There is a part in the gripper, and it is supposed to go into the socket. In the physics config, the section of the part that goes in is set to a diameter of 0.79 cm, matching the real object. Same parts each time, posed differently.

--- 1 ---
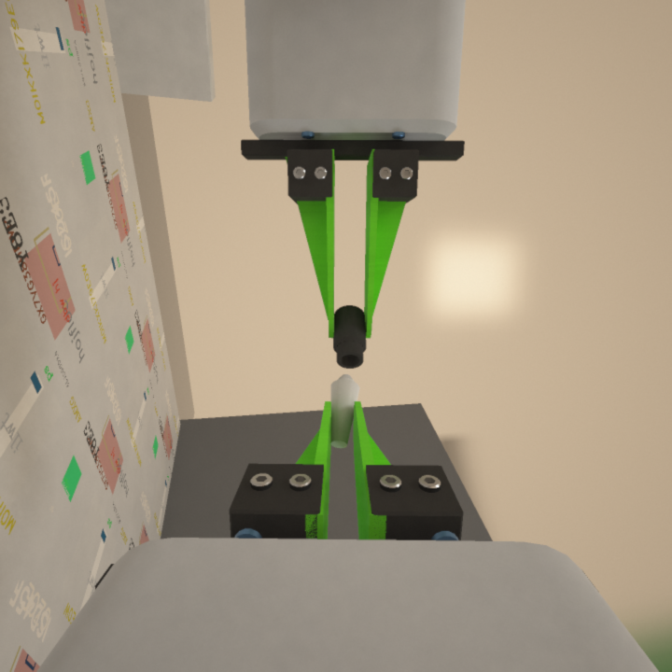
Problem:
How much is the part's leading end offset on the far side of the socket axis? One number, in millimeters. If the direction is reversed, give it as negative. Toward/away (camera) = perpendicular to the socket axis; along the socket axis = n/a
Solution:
0.6

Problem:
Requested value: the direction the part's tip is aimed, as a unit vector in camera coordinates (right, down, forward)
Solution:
[0.10, -0.75, 0.65]

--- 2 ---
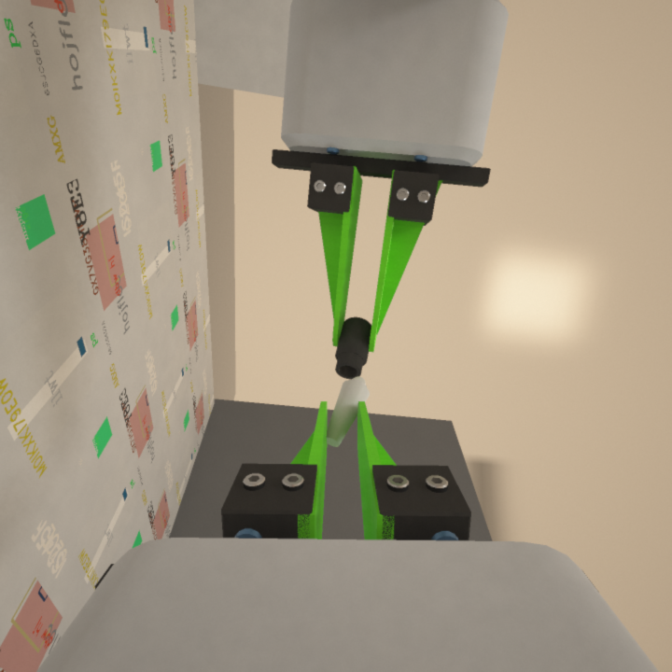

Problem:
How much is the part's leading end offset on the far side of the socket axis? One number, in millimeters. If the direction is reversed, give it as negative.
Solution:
-6.0

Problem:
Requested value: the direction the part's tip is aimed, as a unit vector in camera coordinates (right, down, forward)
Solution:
[0.39, -0.69, 0.61]

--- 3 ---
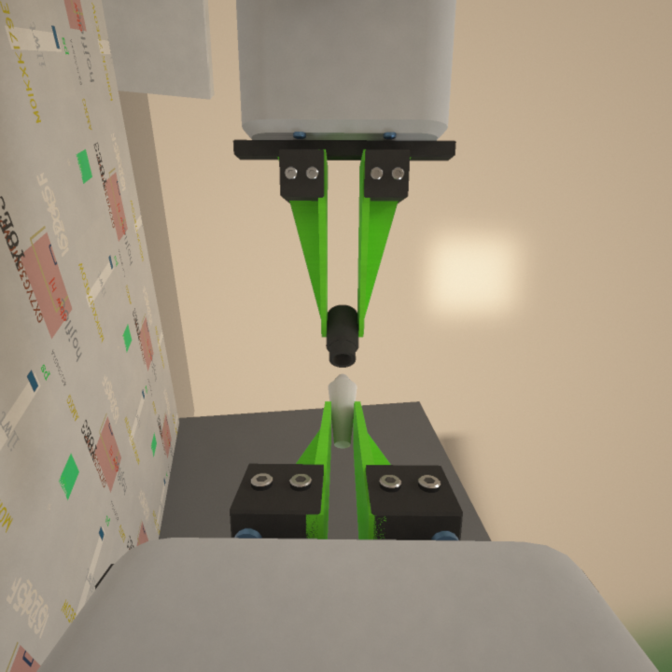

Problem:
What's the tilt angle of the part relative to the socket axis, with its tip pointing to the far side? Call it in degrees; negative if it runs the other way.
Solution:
0

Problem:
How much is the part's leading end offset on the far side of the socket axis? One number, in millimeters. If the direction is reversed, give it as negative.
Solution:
0.0

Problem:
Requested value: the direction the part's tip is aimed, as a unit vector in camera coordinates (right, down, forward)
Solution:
[0.01, -0.76, 0.66]

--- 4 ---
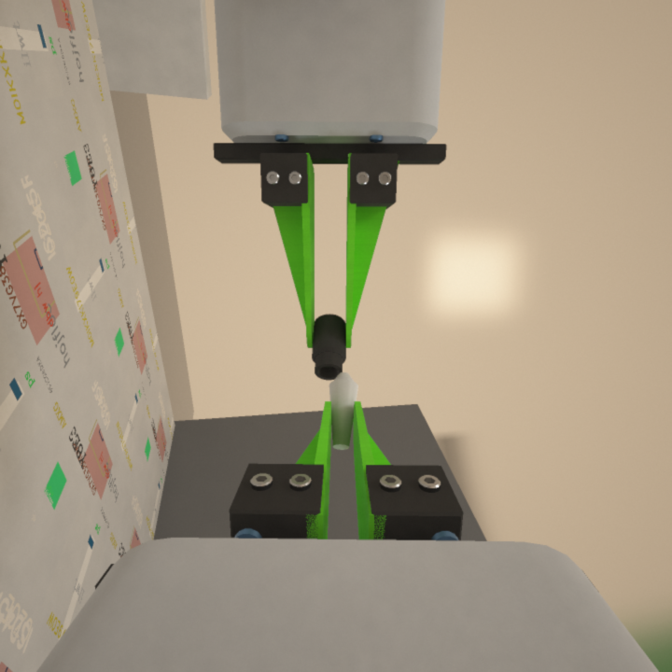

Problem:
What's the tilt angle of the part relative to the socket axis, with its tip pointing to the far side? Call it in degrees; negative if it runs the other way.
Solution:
-7

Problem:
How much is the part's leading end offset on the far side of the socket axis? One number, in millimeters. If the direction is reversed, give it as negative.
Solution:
-0.1

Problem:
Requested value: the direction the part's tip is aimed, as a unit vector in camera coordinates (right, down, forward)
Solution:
[0.05, -0.83, 0.56]

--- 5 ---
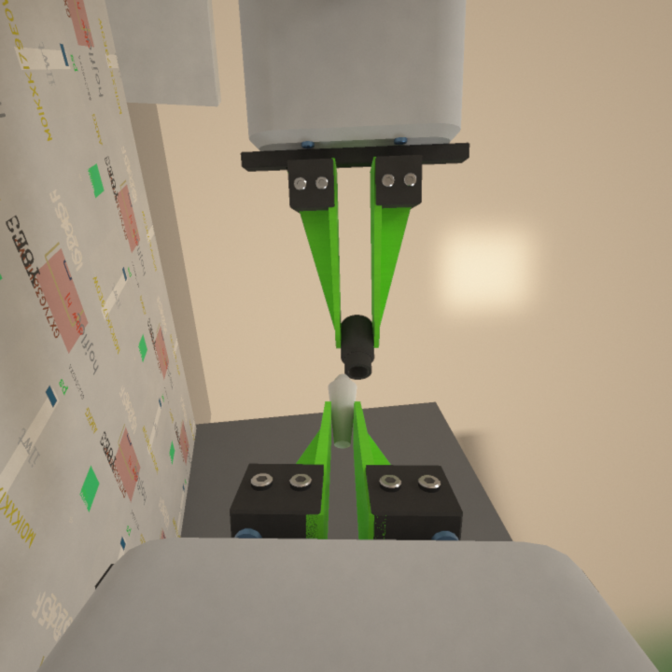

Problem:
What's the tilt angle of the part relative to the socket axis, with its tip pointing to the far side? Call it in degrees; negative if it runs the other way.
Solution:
0

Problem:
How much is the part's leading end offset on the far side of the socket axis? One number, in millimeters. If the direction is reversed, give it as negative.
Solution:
-0.3

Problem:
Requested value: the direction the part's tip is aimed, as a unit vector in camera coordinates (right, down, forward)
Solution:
[0.01, -0.76, 0.66]

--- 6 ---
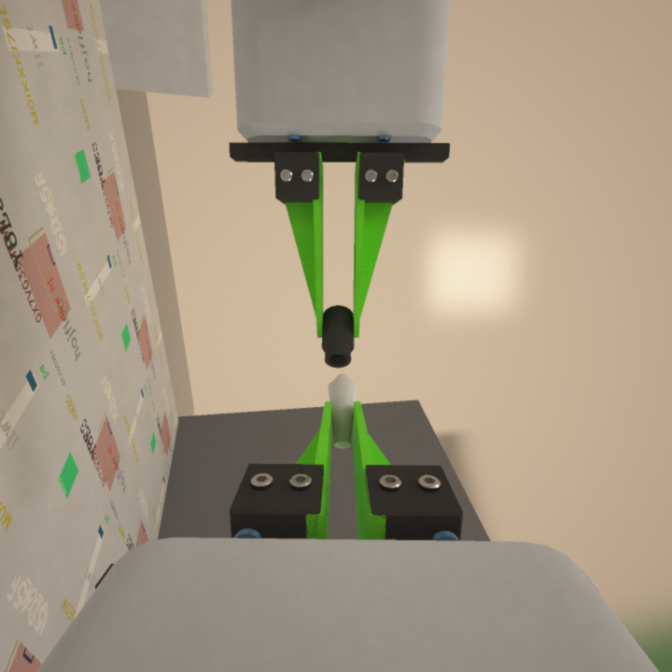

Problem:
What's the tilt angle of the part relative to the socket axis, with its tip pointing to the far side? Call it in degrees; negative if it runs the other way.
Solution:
0

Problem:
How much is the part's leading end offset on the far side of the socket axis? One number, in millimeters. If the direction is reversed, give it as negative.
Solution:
-1.7

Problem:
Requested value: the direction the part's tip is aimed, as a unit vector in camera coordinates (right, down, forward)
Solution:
[0.01, -0.76, 0.65]

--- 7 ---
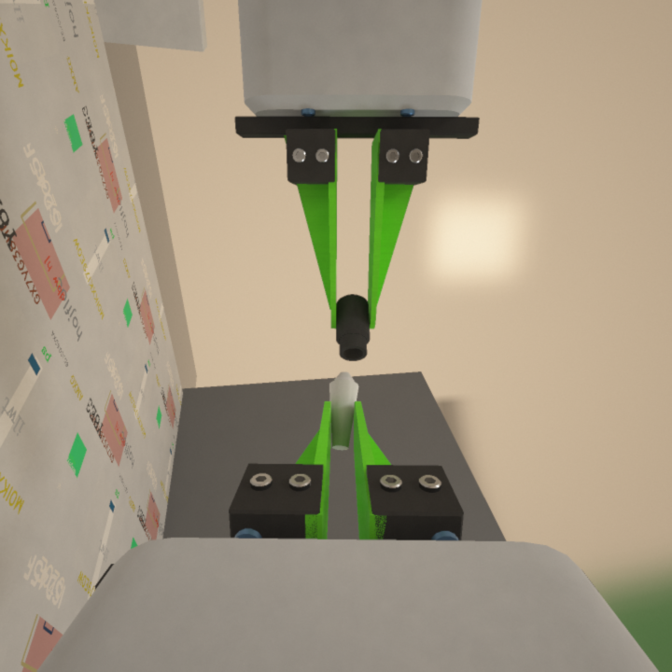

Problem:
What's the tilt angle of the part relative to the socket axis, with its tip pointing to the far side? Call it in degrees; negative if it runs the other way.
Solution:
-5

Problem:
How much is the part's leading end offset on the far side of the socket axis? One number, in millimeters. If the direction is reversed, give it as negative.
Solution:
2.4

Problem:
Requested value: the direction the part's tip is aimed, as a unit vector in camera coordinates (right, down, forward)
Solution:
[0.06, -0.86, 0.51]

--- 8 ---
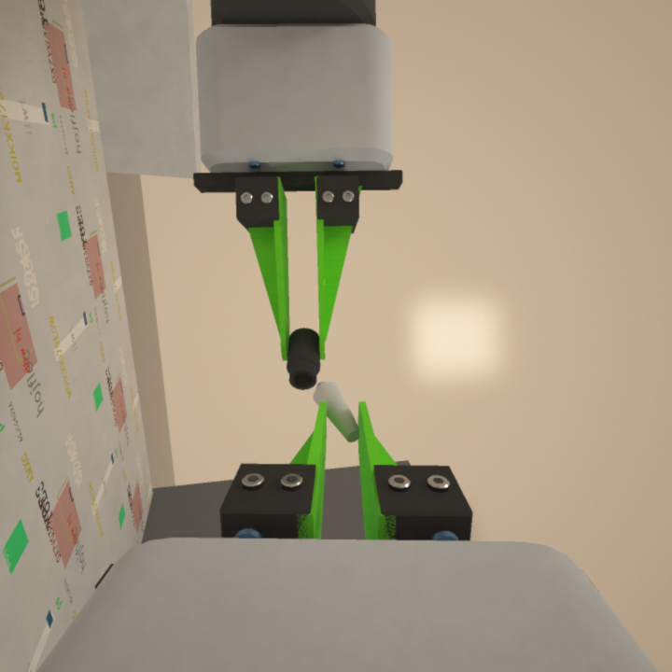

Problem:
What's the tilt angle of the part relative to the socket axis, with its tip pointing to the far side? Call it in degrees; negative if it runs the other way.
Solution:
5

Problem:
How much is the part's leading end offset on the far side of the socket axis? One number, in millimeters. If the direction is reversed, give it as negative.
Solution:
1.8

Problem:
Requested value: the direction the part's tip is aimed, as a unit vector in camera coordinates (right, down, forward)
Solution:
[-0.43, -0.52, 0.74]
